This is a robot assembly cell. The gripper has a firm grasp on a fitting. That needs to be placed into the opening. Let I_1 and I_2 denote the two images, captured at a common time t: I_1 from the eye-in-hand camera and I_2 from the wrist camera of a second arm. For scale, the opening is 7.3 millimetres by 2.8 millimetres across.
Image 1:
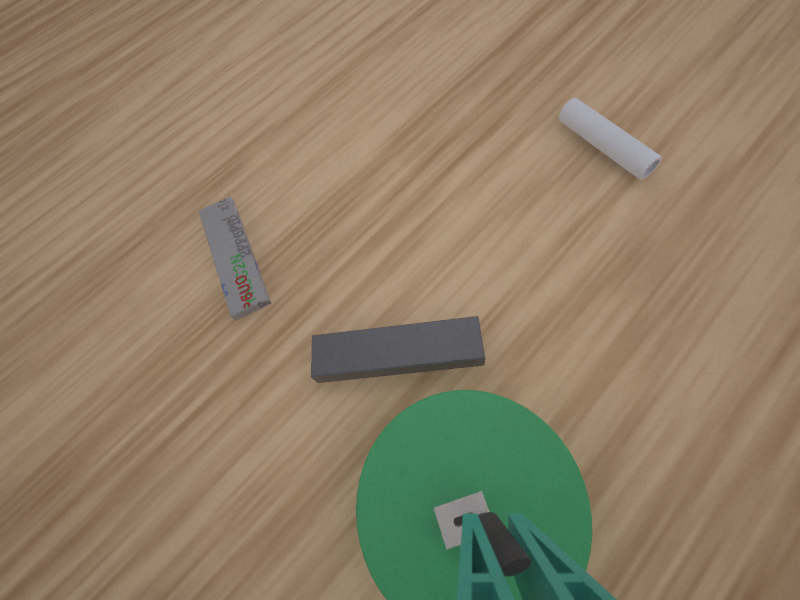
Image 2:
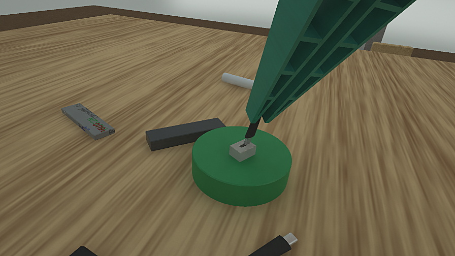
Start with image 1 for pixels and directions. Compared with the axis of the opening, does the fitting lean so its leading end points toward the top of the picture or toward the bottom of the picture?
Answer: up
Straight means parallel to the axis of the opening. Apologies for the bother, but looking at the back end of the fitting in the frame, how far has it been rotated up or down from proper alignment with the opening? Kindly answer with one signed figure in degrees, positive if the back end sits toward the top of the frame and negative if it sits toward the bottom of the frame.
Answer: -9°
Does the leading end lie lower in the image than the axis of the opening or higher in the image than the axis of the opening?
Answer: higher
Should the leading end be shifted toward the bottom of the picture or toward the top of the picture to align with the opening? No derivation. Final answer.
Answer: down
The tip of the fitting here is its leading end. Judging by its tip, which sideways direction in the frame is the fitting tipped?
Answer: Left
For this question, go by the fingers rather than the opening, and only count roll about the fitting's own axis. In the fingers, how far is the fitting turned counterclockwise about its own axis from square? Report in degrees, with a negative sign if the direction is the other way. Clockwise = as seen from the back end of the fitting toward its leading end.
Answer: +20
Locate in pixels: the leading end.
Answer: (475, 516)
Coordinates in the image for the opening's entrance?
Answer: (464, 519)
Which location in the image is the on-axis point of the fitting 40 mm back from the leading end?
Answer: (504, 553)
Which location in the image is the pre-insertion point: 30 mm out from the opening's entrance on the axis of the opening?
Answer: (464, 524)
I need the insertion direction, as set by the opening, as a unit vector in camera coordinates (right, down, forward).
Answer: [0.14, 0.42, 0.90]
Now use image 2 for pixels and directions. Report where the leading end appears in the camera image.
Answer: (246, 143)
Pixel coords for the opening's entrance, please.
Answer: (243, 145)
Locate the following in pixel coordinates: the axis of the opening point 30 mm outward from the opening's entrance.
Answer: (247, 111)
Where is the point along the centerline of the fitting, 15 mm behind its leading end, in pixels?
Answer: (252, 128)
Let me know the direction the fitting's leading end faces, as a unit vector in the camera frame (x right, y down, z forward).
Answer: [-0.25, 0.78, 0.57]
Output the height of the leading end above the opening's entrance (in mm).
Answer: 1 mm
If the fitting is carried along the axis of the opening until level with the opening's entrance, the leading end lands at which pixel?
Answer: (246, 143)
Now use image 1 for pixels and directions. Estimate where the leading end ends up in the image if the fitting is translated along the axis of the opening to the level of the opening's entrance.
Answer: (475, 516)
